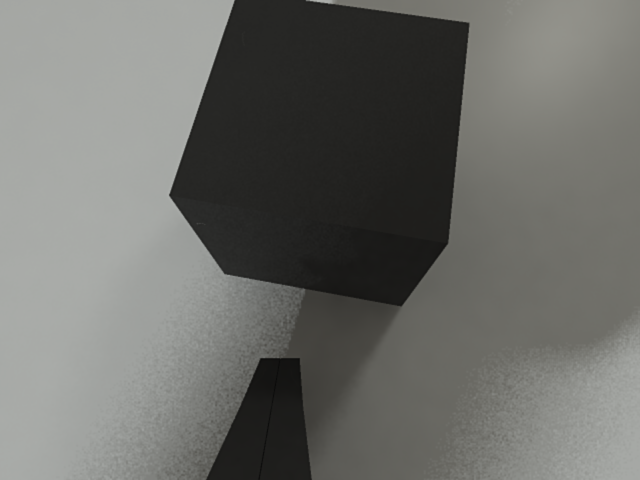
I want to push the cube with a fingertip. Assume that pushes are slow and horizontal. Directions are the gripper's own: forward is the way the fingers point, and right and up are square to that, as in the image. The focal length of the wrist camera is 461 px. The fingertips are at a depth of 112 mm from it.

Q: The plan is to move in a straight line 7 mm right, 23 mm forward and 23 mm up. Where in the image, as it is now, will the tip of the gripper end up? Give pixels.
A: (312, 256)

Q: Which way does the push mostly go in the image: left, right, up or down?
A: up

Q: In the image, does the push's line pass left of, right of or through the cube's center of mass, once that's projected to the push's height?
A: Through it

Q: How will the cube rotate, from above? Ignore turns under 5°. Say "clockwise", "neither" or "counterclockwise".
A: neither
